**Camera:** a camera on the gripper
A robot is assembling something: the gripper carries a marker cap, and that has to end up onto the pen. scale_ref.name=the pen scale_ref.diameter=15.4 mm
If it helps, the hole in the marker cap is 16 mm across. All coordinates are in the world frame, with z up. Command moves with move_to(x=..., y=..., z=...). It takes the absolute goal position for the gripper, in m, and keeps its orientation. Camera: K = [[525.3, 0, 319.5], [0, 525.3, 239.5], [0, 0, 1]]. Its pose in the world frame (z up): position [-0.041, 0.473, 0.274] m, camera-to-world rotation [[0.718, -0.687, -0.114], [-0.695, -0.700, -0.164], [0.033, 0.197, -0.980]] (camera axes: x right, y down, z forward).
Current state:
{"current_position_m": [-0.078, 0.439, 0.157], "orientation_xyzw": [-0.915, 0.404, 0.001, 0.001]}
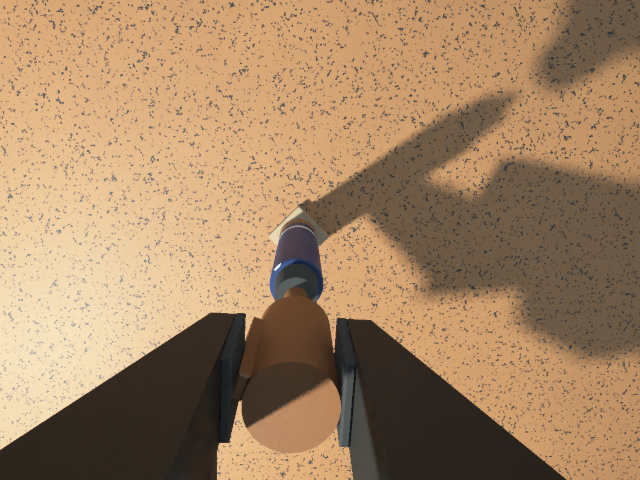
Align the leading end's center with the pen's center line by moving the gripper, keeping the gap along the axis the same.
move_to(x=-0.078, y=0.439, z=0.157)
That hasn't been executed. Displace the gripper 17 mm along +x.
move_to(x=-0.061, y=0.439, z=0.157)
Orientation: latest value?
[-0.915, 0.404, 0.001, 0.001]
